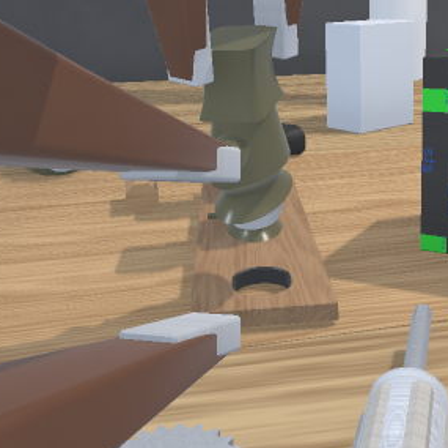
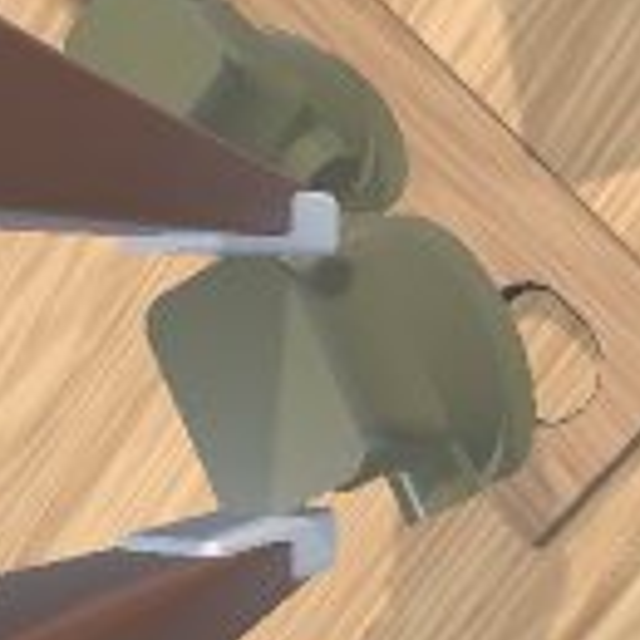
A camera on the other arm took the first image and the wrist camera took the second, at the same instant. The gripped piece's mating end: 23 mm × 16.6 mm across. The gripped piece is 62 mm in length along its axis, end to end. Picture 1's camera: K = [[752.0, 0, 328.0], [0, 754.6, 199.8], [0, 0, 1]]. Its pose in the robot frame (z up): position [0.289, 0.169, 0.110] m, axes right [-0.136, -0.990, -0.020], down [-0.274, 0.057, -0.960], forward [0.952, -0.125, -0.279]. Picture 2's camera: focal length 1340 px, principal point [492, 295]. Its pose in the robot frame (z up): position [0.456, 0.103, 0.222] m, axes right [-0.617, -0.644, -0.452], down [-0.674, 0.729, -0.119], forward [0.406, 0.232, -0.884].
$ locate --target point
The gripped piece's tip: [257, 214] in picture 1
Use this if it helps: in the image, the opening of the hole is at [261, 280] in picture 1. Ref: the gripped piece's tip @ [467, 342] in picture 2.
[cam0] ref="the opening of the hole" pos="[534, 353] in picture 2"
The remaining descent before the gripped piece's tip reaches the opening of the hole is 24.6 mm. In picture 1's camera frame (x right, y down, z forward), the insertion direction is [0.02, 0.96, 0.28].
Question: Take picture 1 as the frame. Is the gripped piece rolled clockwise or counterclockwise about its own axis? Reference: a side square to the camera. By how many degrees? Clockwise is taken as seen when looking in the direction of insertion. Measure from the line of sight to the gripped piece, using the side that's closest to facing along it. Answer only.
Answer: 21° clockwise
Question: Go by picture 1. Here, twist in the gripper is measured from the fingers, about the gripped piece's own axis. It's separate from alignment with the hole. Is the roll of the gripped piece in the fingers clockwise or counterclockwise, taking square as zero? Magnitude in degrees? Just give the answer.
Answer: 26° counterclockwise
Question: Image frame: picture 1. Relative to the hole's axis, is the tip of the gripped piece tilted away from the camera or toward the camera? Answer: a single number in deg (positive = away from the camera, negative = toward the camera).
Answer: 10
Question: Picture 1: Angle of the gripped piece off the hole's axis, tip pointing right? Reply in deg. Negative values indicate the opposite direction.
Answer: 4
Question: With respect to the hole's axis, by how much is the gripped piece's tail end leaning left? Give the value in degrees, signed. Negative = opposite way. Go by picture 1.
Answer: 4
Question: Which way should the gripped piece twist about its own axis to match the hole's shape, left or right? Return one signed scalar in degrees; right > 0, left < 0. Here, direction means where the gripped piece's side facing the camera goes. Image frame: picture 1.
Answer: 21
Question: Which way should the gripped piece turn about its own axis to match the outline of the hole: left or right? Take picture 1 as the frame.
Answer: Right
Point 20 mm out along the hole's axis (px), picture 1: [259, 227]
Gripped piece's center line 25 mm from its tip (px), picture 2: [395, 356]
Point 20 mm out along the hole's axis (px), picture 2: [482, 343]
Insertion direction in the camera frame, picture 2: [0.45, 0.12, 0.88]
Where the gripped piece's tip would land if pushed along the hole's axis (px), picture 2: [533, 354]
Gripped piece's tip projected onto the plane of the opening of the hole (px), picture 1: [260, 280]
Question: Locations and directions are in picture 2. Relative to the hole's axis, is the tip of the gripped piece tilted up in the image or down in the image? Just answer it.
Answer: Up
